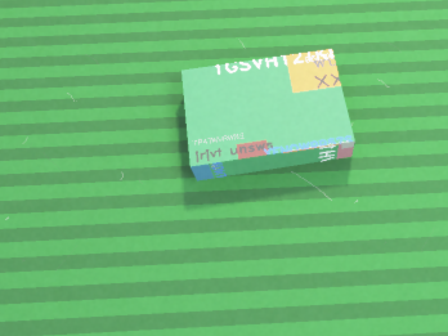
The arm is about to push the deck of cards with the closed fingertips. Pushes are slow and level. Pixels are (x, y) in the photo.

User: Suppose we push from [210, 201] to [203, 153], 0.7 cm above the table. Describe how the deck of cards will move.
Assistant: It slides, and turns clockwise by about 20° (seen from above).
